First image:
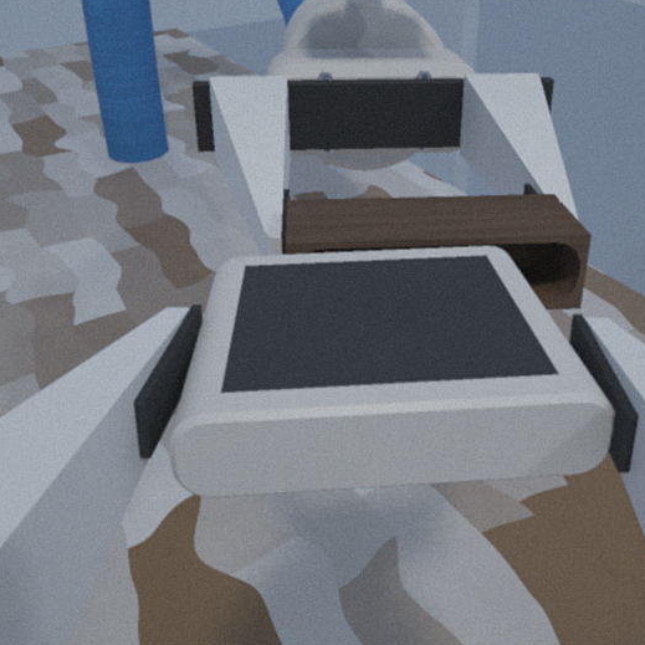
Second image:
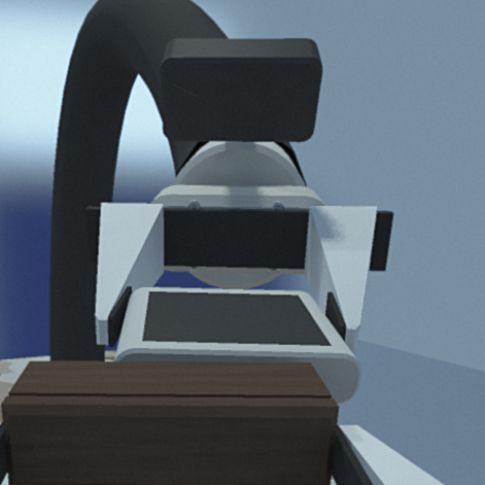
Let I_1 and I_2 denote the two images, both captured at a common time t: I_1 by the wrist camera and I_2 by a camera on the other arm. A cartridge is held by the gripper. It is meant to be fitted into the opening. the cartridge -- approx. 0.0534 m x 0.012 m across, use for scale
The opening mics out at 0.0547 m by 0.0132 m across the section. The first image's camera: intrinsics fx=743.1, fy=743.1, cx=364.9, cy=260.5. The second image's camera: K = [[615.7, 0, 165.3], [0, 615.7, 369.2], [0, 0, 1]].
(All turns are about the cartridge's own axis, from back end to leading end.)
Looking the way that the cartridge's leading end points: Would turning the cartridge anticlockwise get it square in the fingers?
No
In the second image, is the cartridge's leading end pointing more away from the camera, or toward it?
Toward
